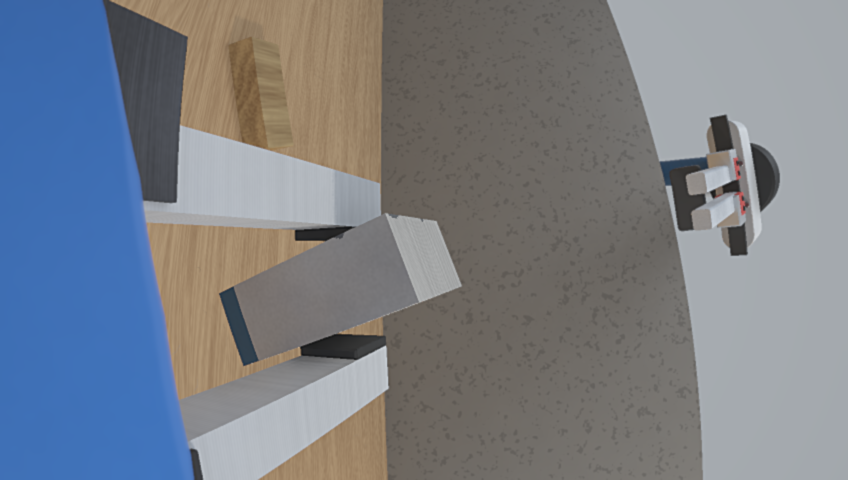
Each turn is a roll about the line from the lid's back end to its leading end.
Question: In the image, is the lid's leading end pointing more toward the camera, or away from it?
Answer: Away

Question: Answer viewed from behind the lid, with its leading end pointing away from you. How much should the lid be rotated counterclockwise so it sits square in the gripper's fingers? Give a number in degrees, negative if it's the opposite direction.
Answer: -20

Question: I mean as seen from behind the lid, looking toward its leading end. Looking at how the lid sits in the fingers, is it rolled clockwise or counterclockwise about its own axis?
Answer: Counterclockwise

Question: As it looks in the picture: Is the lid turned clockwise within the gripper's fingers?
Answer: No

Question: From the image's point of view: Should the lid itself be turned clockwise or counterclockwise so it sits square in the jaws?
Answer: Clockwise
